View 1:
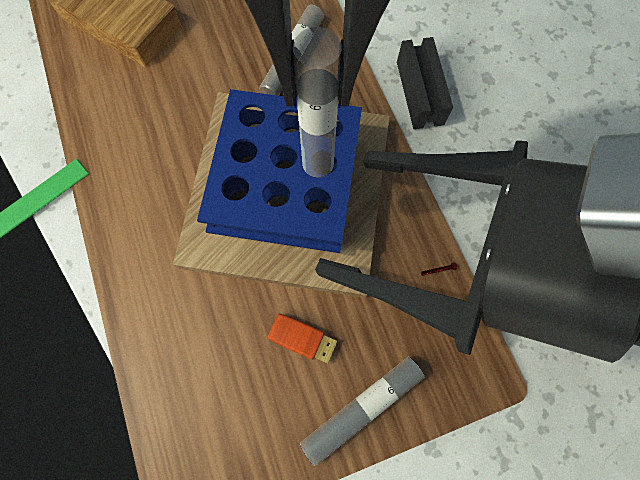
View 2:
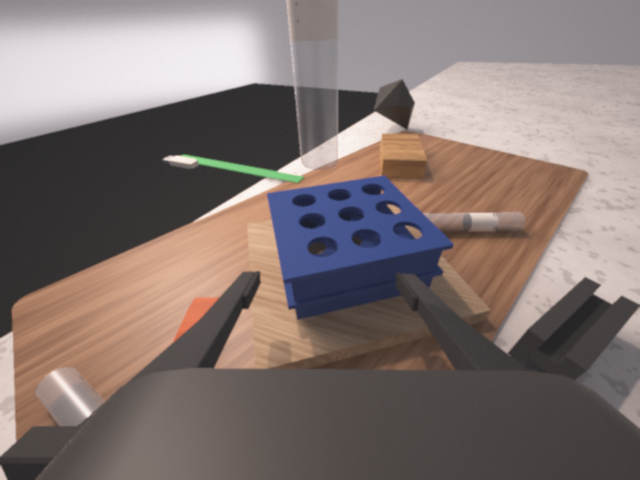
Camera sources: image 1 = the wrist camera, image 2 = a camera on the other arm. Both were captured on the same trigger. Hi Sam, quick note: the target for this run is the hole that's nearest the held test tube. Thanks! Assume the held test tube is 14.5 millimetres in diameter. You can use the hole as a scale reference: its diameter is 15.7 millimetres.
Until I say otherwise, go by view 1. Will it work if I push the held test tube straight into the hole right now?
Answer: Yes. It's lined up and straight, so guide it straight in.
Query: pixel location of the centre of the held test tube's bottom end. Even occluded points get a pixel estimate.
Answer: x=318, y=164
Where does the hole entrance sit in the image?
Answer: x=317, y=199
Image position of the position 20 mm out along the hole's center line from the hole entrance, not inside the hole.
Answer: x=317, y=185
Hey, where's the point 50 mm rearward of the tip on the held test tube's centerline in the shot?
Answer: x=317, y=101
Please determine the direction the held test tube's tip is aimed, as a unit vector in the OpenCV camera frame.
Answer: [0.01, 0.30, 0.96]
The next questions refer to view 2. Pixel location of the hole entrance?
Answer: x=322, y=246
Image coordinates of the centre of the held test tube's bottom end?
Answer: x=319, y=162
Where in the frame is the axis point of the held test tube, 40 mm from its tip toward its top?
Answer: x=314, y=35
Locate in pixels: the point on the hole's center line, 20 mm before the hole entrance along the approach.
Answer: x=321, y=213
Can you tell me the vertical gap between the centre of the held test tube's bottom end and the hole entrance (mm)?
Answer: 44.0 mm
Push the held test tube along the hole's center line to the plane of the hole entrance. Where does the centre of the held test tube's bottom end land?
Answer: x=323, y=246
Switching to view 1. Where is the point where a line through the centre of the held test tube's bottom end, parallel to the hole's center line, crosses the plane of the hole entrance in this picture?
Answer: x=318, y=199
